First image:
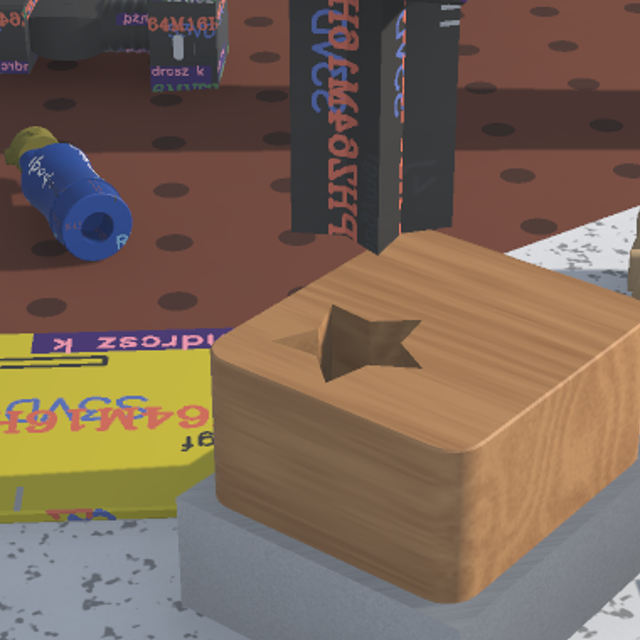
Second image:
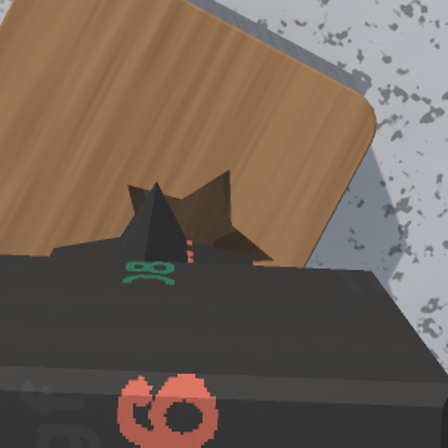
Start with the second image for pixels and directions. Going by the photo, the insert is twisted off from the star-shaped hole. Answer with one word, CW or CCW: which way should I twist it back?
CW

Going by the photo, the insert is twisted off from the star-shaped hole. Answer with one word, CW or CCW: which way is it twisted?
CCW

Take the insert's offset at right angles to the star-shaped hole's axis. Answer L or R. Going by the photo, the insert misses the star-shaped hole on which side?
L

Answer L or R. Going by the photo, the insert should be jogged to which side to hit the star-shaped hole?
R

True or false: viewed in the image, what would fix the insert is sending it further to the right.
True

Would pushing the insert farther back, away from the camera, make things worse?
No

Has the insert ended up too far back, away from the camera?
No

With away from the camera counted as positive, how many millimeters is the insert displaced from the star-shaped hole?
-1.5 mm
